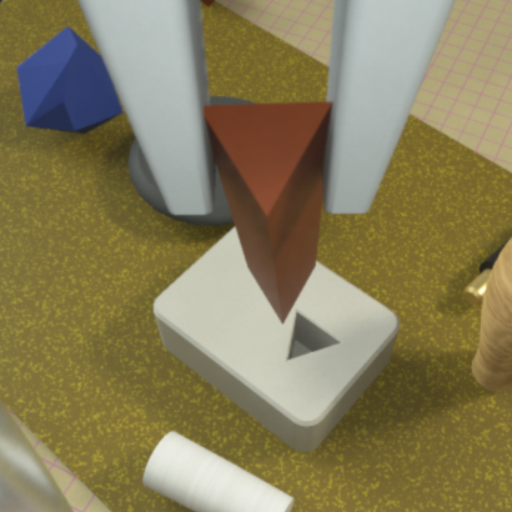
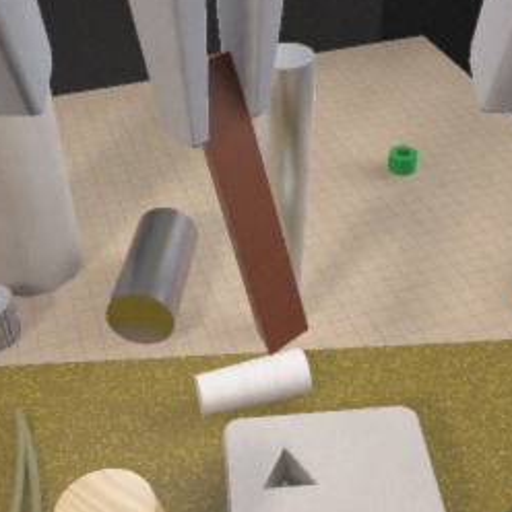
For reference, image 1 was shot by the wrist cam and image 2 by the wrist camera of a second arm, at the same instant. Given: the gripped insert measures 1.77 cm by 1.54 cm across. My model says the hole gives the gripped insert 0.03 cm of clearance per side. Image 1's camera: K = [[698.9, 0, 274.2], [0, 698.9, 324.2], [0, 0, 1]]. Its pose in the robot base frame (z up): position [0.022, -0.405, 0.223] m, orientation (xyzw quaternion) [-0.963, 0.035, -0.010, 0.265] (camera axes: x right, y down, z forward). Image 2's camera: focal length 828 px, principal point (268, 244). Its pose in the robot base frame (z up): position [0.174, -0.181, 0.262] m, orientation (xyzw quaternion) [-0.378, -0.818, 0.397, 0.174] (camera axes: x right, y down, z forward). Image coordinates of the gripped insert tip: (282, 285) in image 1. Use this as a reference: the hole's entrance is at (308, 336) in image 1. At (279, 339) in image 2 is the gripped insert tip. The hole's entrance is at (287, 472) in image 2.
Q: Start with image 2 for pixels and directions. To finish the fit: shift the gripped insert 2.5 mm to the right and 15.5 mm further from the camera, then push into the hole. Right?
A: No. That move goes the wrong way. Tilt the gripped insert's upper end 14.1 degrees to the right and 17.3 degrees nearer to the camera, pivoting on its leading end. Twist it 40.5 degrees clockwise, as seen from its upper end. Move the gripped insert 2.5 mm to the right and 15.5 mm nearer to the camera. Then guide it straight in.
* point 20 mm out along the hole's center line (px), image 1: (311, 304)
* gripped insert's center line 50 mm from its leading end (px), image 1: (275, 231)
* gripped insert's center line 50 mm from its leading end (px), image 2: (237, 196)
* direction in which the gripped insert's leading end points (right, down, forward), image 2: [0.25, 0.90, 0.35]
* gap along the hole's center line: 48.8 mm
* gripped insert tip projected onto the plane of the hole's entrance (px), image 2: (280, 436)
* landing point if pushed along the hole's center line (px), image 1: (280, 371)
